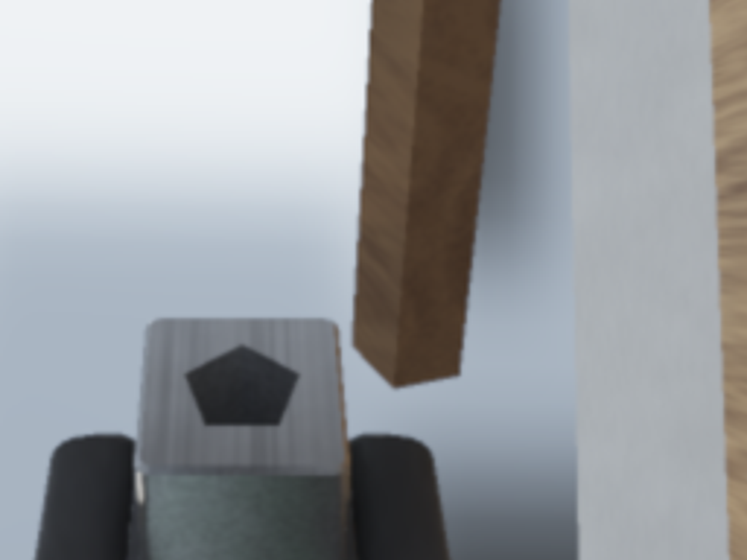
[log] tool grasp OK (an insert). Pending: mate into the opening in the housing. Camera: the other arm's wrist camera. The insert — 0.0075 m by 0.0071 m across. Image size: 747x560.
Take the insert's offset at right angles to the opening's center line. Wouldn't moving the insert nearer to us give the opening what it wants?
No
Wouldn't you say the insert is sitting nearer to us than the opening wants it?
Yes
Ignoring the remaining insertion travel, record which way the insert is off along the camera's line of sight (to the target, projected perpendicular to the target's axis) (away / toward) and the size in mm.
Toward, 2 mm
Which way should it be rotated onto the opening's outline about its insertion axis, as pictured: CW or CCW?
CW
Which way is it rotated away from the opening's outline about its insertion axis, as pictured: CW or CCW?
CCW
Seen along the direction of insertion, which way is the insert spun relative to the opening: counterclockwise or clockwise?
It's spun counterclockwise.
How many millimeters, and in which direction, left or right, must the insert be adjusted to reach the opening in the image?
11 mm, left
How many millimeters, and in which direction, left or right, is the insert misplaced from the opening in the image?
11 mm, right
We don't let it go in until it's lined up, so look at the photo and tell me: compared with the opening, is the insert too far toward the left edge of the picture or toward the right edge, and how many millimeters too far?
Toward the right edge, 11 mm
